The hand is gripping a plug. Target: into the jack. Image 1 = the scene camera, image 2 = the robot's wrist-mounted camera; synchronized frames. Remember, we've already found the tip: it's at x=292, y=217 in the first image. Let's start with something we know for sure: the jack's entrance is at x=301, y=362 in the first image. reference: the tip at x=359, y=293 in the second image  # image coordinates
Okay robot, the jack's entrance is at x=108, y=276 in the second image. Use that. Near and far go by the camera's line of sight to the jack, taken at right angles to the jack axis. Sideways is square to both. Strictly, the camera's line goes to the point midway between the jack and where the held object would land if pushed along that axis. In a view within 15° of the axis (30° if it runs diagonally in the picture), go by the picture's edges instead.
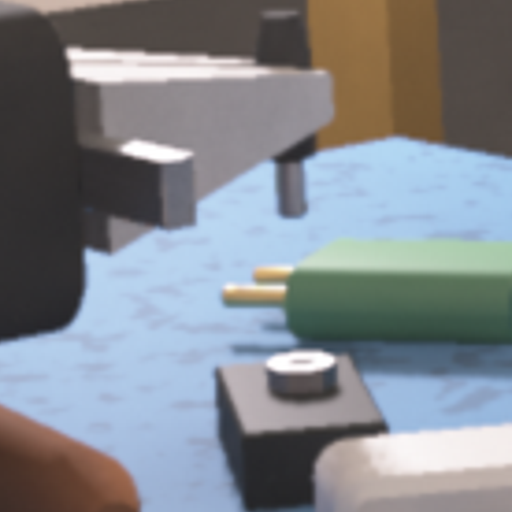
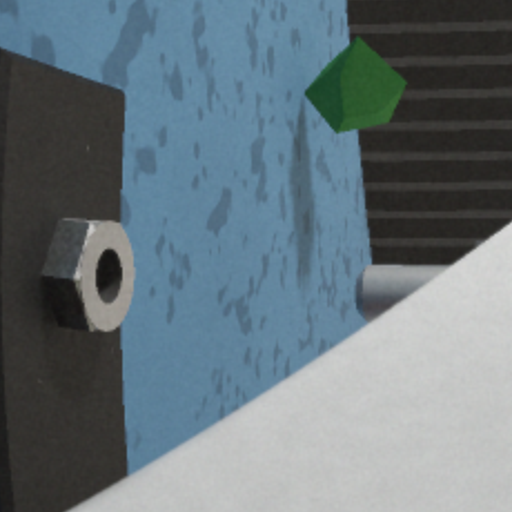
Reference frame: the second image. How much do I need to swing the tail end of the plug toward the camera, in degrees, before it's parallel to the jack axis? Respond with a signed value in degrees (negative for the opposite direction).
0
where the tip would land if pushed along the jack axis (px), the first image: x=300, y=362
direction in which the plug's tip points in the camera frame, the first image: [0.05, 0.98, 0.19]
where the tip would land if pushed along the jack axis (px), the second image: x=108, y=275
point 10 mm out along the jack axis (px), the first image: x=297, y=307
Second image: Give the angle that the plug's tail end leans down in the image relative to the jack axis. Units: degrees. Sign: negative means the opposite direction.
0
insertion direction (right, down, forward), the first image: [0.05, 0.98, 0.19]
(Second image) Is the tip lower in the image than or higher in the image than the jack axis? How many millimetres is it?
0.0 mm
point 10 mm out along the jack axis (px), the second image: x=196, y=284
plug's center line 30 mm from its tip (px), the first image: x=282, y=50
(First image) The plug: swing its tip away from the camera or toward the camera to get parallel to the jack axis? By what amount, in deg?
0°
